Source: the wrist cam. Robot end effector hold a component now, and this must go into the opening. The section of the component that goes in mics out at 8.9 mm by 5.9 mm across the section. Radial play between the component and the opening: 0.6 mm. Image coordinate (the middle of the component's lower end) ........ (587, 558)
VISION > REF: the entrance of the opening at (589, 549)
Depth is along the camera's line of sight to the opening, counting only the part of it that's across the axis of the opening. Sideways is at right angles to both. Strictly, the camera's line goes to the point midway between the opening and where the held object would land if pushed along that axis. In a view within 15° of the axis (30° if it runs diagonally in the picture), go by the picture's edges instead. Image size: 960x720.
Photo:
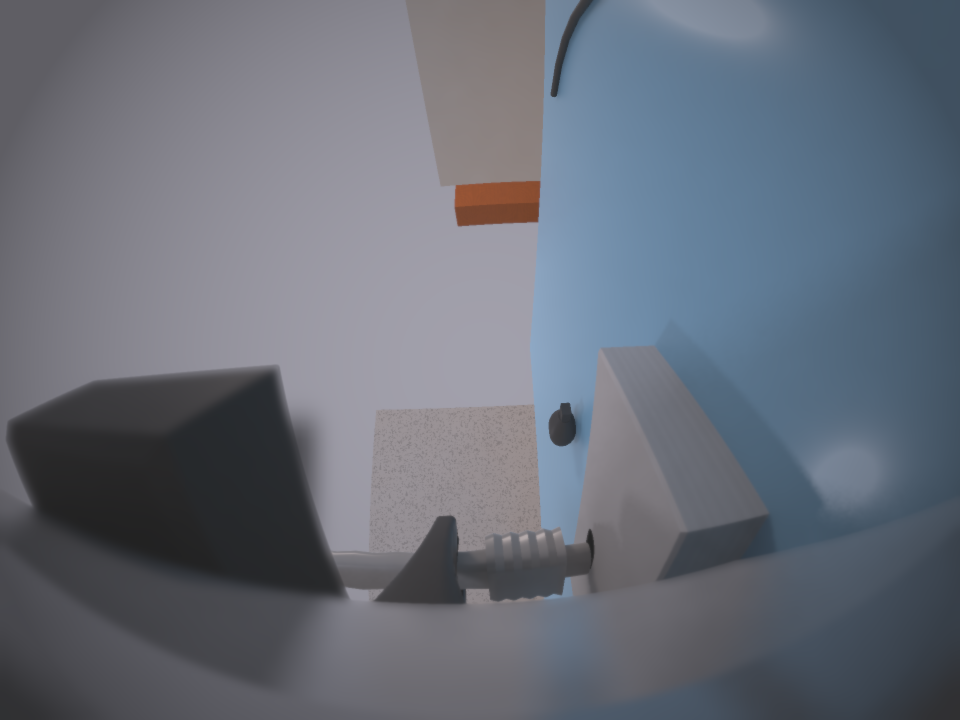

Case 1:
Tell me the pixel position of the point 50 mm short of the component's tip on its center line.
(367, 570)

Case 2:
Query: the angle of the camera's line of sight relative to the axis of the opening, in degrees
78.8°

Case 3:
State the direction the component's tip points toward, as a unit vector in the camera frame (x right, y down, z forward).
[1.00, -0.07, 0.01]

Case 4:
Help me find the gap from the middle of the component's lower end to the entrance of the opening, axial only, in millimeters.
0.3 mm

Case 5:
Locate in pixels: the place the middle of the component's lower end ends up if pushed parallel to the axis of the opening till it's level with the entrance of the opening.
(588, 558)

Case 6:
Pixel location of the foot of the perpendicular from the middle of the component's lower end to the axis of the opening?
(588, 549)

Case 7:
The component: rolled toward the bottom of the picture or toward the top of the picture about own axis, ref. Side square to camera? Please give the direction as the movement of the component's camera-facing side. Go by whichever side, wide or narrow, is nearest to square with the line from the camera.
up

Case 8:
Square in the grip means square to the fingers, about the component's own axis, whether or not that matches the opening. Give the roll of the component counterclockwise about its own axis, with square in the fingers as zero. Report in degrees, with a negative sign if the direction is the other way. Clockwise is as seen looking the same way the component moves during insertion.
-9.6

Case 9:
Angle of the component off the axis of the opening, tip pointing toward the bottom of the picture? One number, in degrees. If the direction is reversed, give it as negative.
-3.0

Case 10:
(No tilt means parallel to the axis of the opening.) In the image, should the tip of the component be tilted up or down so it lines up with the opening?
down

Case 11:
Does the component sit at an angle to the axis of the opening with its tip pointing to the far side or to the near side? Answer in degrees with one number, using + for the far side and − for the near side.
2.1
